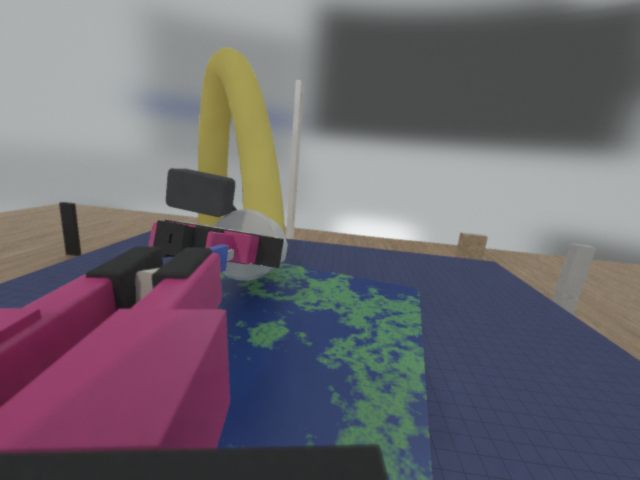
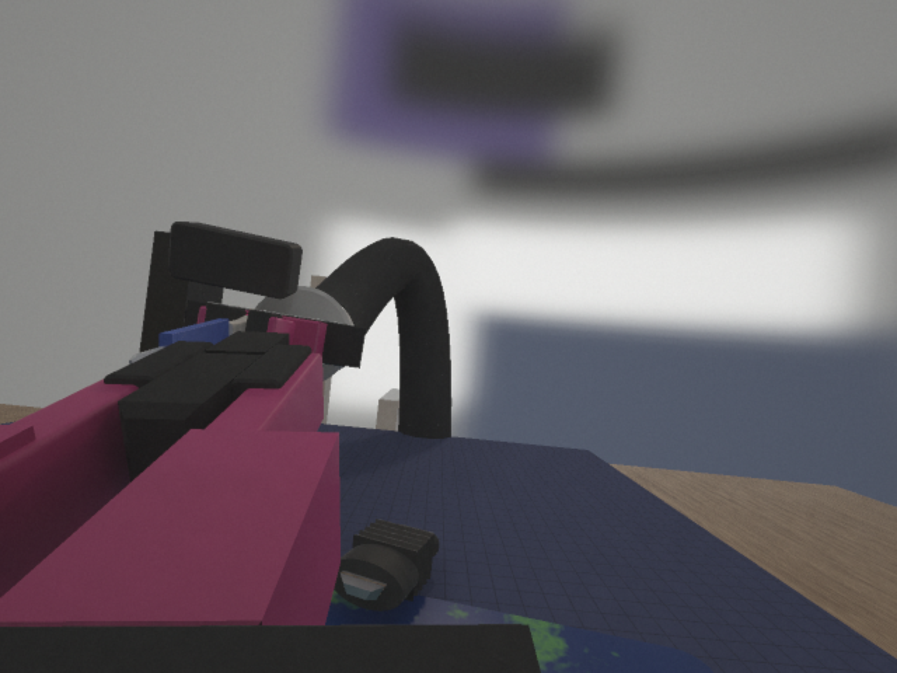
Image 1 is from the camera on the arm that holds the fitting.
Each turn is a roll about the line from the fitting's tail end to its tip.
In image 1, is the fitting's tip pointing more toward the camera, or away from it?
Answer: away
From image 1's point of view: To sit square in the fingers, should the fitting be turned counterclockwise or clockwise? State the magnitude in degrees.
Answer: 6 degrees counterclockwise
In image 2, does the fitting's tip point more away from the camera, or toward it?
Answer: toward
